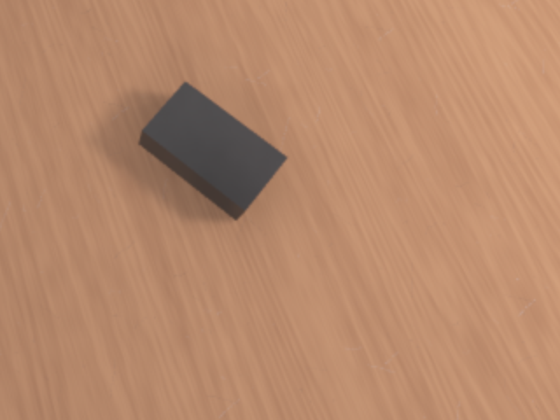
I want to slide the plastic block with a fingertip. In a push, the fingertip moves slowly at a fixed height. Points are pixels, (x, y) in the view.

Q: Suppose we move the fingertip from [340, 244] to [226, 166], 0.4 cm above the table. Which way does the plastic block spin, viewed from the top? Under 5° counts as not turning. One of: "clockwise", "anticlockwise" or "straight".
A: straight
